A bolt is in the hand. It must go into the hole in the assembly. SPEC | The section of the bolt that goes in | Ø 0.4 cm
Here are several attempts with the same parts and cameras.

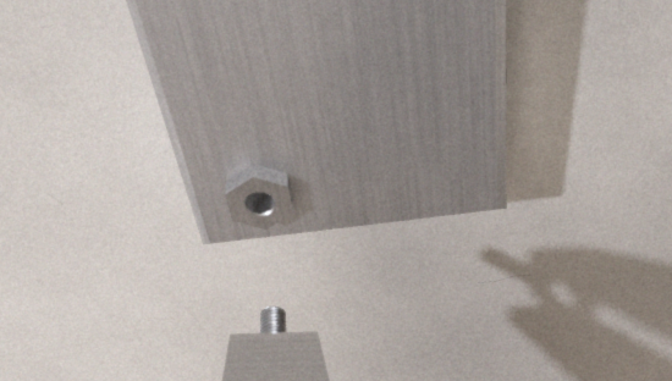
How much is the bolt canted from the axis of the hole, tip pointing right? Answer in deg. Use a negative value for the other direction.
0
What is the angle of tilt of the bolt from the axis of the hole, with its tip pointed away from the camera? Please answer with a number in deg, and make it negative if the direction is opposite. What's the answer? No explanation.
0
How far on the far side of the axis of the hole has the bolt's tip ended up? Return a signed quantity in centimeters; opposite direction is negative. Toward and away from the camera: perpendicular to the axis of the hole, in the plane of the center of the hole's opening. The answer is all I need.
0.23

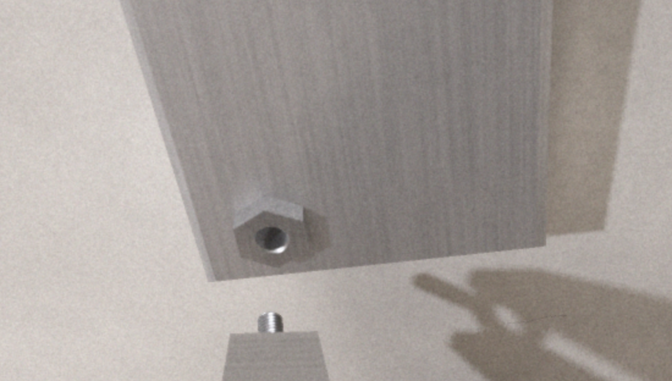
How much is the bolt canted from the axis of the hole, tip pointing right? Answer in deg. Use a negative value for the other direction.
-3
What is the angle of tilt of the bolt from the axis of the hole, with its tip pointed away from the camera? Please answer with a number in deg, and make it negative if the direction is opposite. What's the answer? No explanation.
4
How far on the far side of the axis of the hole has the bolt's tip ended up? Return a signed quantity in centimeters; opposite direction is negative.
0.97

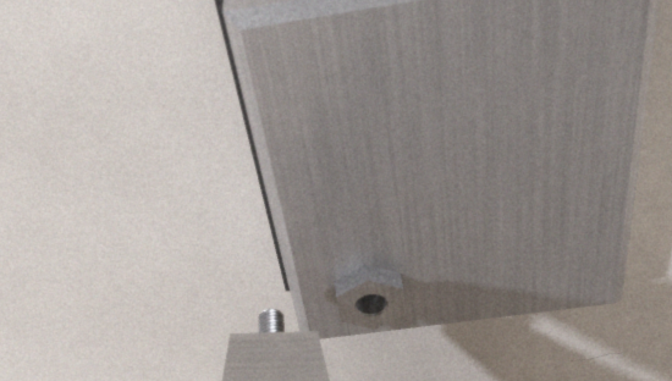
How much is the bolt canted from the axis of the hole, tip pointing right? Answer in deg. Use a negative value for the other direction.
0
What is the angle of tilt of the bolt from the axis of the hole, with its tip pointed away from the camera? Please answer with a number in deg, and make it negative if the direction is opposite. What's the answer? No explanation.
3
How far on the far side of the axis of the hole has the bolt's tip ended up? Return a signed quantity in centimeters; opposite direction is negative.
-0.71

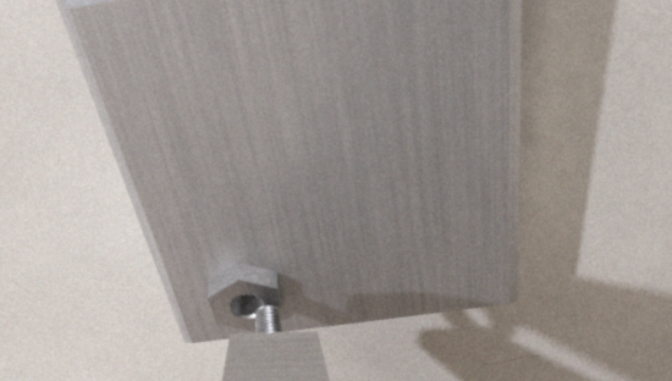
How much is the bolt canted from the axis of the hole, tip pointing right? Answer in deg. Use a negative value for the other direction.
-3
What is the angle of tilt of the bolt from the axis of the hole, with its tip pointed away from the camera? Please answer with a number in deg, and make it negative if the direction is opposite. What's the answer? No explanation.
-1
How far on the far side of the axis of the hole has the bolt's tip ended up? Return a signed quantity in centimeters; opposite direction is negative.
0.04
